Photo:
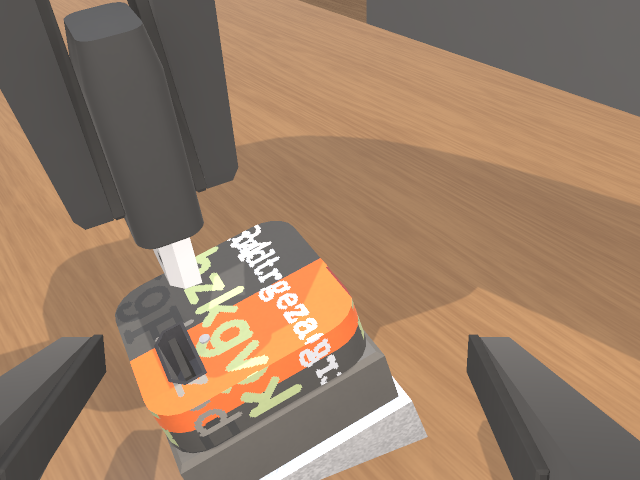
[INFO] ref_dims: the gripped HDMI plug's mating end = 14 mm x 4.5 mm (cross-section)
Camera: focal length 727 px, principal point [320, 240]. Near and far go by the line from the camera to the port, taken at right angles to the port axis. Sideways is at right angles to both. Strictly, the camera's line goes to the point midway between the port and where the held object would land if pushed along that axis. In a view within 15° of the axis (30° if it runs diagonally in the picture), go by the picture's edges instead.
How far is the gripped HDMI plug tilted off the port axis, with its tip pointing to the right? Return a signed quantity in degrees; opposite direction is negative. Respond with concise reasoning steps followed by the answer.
Tip at [176, 264]
30 mm back along its center line: [122, 88]
If it were straight, that would be at [86, 98]
The difference has a component of 36.4 px to the right
At about 7.64 px/mm, that's 36.4 / 7.64 = 4.8 mm
Its tail end leans asin(4.8 / 30) = 9° that way, so its tip points to the left
Answer: -9
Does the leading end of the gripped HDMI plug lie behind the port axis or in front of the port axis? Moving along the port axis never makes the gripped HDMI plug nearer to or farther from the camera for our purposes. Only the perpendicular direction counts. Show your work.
Tip at [176, 264], port at [177, 354]
Gap along the axis ≈ 20.1 mm
Pushed straight in, it lands at [222, 349]
Its miss has a component of 18.0 px toward the viewer
Scale that way ≈ 3.72 px/mm
Offset = 18.0 / 3.72 = 4.8 mm
Answer: in front
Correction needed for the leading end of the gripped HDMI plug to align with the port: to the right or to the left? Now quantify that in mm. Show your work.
Tip at [176, 264], port at [177, 354]
Gap along the axis ≈ 20.1 mm
Pushed straight in, it lands at [222, 349]
Its miss has a component of 40.9 px to the right
Scale that way ≈ 5.85 px/mm
Offset = 40.9 / 5.85 = 7.0 mm
Answer: left, 7.0 mm
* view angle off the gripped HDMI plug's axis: 54°
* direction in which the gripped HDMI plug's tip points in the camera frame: [0.12, 0.80, 0.59]
